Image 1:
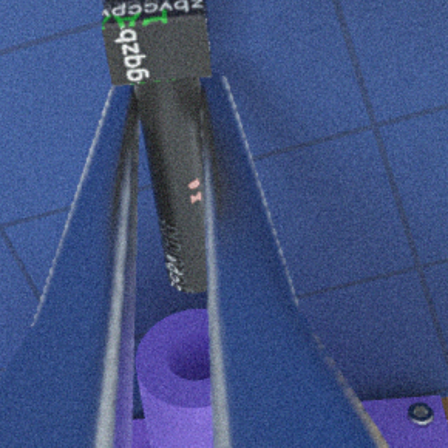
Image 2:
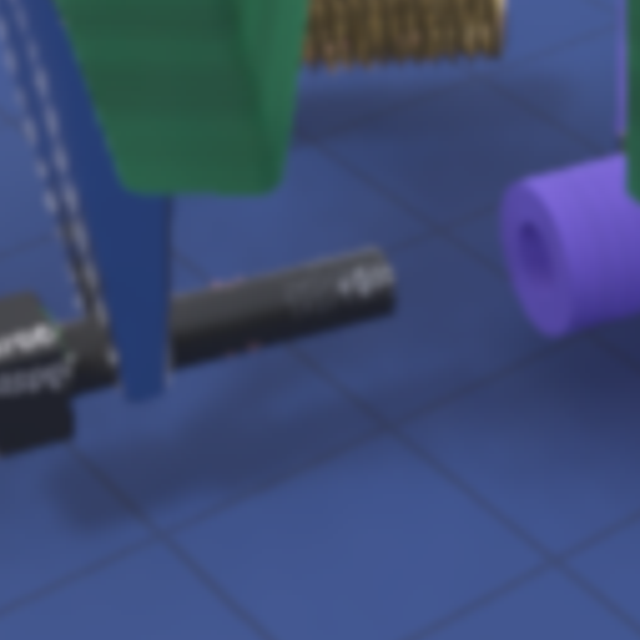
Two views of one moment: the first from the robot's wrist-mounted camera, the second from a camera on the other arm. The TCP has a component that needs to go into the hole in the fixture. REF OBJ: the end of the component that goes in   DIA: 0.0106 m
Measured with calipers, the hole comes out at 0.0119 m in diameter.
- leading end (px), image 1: (195, 270)
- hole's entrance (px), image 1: (197, 356)
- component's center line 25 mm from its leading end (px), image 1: (179, 167)
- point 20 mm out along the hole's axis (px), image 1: (186, 282)
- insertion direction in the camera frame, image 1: [0.11, 0.86, 0.50]
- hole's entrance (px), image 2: (535, 259)
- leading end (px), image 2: (382, 282)
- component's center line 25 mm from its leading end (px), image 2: (221, 322)
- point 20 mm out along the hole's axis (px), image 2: (416, 292)
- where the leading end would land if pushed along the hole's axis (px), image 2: (529, 242)
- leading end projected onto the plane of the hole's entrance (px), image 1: (208, 362)
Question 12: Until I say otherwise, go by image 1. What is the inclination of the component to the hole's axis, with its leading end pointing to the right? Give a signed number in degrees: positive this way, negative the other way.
1
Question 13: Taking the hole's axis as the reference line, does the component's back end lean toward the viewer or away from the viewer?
toward
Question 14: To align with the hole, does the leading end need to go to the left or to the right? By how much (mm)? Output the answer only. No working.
2.1 mm left
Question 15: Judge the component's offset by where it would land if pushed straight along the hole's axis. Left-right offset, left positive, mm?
-2.1 mm
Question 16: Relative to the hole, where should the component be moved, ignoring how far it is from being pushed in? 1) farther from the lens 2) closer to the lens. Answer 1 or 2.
1
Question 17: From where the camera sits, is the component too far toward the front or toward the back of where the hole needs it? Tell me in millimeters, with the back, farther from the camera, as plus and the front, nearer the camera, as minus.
-2.0 mm
